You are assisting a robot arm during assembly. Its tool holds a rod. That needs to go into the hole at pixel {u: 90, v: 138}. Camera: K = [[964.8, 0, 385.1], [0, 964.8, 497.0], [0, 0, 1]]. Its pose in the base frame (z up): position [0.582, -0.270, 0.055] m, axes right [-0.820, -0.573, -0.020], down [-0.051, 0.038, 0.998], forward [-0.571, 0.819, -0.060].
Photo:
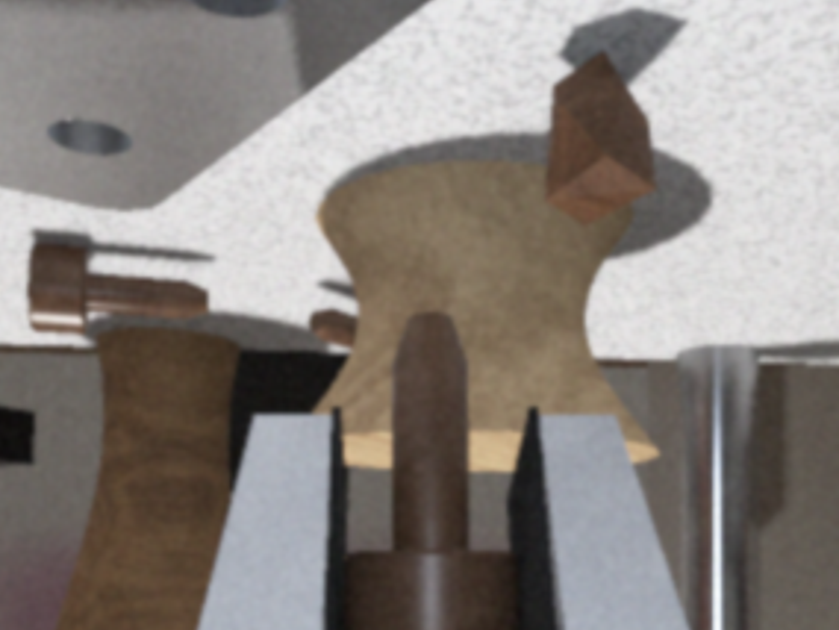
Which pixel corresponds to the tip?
(429, 318)
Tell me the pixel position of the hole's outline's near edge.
(83, 119)
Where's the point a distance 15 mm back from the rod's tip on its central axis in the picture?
(430, 477)
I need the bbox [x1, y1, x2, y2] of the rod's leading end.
[407, 312, 452, 324]
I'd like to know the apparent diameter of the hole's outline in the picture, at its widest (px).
87
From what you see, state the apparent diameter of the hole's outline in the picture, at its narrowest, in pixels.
33
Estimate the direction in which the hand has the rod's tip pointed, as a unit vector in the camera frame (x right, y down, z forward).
[0.00, -1.00, 0.09]
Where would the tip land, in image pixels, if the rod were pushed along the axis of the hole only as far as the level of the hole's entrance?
(432, 157)
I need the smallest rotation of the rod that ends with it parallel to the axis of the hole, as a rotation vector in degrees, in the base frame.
[-2, 0, 0]
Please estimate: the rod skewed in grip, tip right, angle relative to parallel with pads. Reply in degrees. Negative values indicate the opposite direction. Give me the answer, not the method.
0.0
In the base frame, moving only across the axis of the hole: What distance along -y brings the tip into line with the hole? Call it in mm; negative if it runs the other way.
-15.8
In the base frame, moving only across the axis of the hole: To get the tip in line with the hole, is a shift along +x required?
Yes
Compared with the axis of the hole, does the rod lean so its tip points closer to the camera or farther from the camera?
Farther
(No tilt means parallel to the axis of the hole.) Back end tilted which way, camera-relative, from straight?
Toward the camera.
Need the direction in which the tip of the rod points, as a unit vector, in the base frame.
[0.00, 0.03, -1.00]
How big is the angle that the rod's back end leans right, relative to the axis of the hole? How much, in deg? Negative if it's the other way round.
0.9
